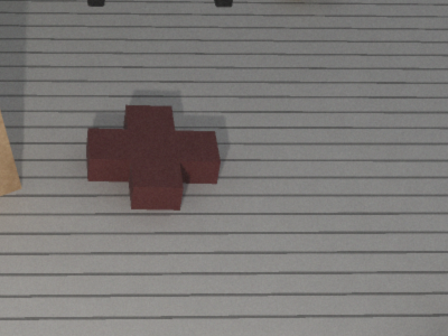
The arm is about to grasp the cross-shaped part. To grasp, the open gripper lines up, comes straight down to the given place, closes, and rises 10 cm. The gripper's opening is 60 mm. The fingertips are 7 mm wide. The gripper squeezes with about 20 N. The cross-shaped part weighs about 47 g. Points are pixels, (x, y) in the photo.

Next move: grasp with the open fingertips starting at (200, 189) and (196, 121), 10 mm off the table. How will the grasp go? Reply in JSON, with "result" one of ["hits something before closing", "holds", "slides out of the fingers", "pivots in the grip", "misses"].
{"result": "holds"}
